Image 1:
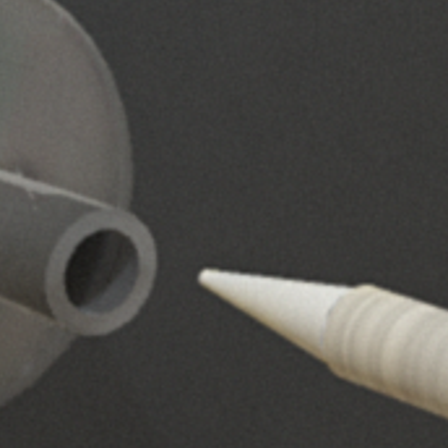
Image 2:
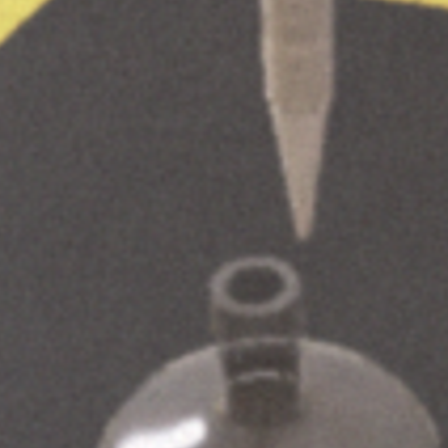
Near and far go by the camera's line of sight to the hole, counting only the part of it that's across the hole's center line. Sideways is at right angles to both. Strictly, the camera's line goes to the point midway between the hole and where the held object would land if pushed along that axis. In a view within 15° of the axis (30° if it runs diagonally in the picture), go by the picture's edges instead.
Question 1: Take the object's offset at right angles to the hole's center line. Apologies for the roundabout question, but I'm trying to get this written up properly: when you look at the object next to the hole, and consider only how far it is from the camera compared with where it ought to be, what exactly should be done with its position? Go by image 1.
Move it closer to the camera
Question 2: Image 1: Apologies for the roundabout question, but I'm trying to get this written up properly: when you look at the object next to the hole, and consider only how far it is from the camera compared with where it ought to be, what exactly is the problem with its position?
It's too far from the camera
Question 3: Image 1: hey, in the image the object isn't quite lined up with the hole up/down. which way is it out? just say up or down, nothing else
up
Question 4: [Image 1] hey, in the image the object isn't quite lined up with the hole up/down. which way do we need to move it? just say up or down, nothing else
down
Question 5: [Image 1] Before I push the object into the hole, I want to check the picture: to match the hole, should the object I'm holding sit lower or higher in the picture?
lower
